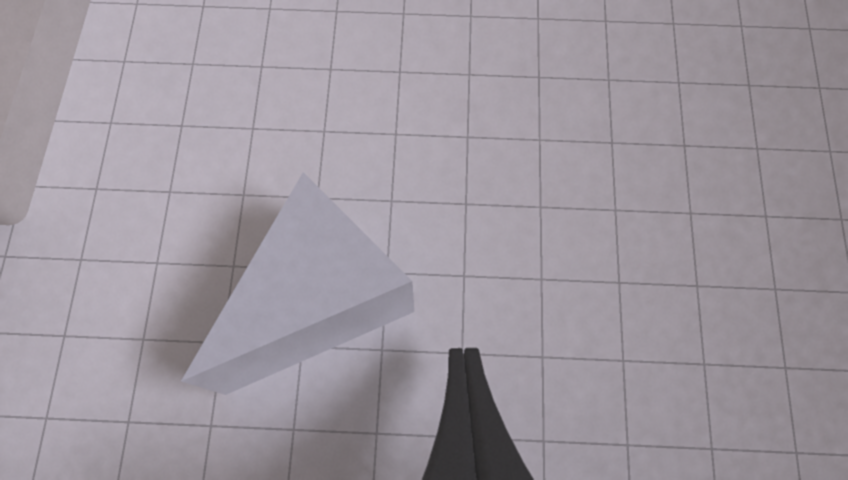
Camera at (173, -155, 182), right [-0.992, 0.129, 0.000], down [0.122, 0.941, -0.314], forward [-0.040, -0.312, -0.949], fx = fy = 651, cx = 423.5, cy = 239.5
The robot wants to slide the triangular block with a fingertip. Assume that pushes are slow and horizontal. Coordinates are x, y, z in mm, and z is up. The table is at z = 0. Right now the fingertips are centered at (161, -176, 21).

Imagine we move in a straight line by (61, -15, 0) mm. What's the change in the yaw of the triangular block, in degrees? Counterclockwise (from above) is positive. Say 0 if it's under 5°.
-23
